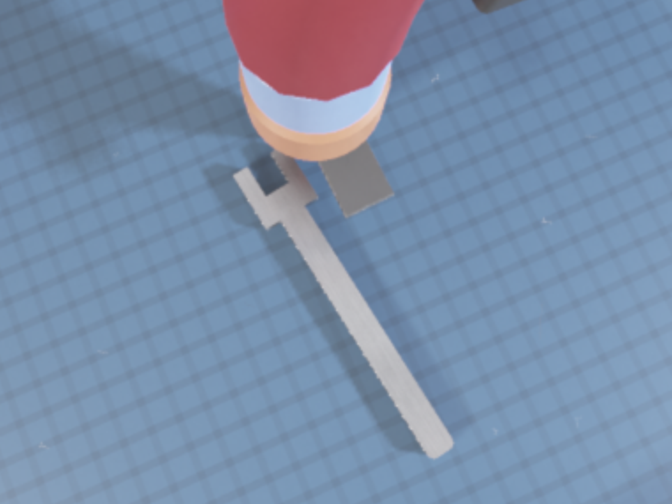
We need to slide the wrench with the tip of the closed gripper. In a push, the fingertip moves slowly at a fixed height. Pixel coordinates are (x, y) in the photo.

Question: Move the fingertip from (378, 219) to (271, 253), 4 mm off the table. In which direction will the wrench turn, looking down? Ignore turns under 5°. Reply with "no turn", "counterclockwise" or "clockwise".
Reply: counterclockwise
